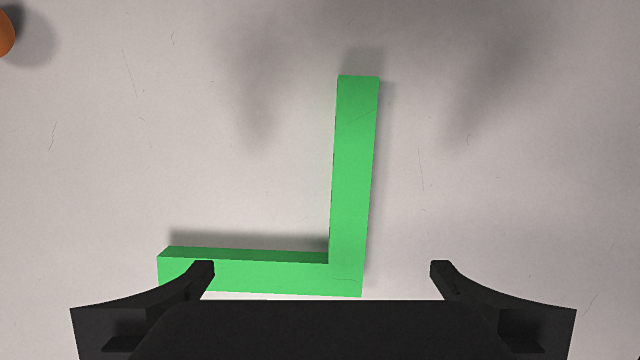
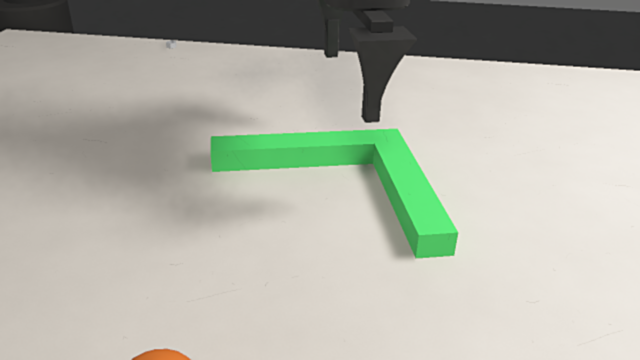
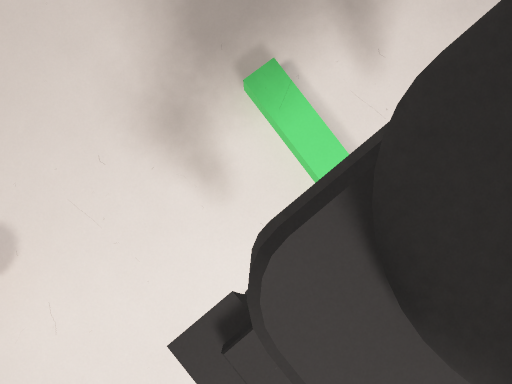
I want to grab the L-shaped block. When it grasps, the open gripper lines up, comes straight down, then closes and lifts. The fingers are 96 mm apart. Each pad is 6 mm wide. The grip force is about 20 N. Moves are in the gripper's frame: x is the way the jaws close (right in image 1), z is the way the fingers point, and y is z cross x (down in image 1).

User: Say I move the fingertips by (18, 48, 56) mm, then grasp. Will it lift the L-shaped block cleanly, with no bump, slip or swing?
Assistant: No.

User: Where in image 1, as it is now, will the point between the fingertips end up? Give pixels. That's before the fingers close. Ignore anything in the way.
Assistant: (349, 293)

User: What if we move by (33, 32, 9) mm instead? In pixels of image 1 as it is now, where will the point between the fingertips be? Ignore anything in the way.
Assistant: (388, 318)

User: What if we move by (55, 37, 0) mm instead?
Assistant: (438, 341)

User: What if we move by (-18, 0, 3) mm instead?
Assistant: (283, 265)

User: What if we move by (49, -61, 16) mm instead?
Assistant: (429, 128)
